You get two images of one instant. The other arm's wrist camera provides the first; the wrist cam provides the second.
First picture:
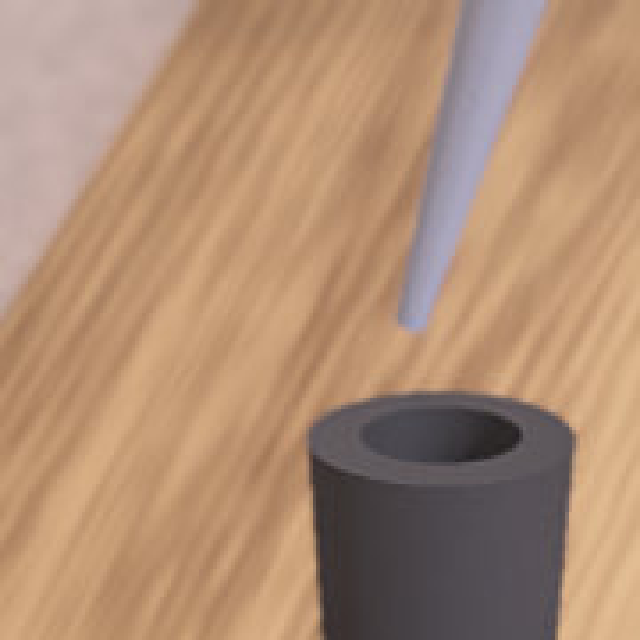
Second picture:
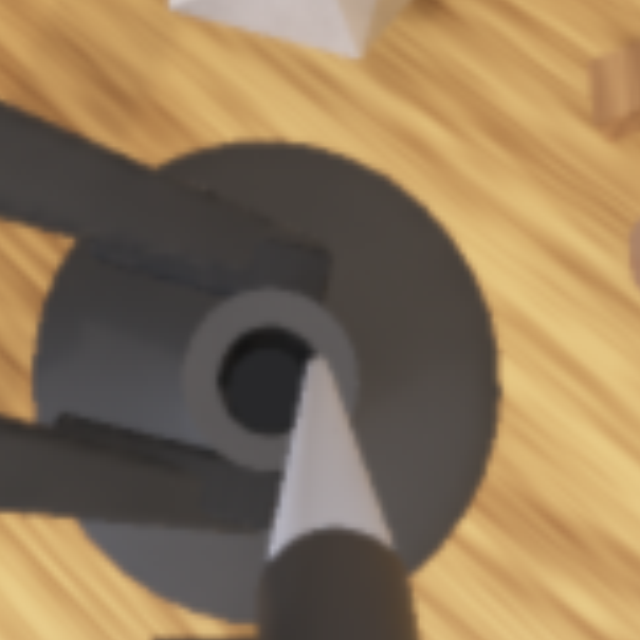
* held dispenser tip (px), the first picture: [409, 327]
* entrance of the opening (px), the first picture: [441, 433]
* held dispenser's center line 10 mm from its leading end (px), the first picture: [461, 145]
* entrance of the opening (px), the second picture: [270, 381]
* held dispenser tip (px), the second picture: [317, 367]
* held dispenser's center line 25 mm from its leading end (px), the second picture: [324, 460]
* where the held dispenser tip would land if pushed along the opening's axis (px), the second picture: [316, 369]
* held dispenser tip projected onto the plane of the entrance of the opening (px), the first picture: [410, 412]
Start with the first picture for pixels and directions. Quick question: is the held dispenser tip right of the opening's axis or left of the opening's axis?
left
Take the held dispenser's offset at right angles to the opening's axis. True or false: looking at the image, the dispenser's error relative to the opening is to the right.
False
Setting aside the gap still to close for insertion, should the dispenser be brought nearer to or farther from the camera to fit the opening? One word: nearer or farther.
nearer
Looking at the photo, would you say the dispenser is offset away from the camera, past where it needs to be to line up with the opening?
Yes
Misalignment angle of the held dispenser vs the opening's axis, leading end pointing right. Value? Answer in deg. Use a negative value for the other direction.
-18
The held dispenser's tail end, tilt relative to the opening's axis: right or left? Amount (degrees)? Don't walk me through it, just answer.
18 deg right
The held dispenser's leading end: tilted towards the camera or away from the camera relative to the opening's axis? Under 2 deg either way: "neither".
towards
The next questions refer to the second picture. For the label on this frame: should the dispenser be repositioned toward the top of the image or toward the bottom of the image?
Bottom
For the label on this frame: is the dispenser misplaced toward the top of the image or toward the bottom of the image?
Top
